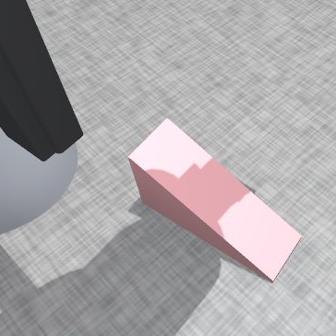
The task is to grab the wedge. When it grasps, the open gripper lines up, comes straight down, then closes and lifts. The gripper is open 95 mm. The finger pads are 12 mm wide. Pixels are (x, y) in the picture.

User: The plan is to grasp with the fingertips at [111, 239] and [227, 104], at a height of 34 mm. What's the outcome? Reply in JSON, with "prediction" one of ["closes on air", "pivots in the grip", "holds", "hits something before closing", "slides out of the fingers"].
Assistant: {"prediction": "holds"}
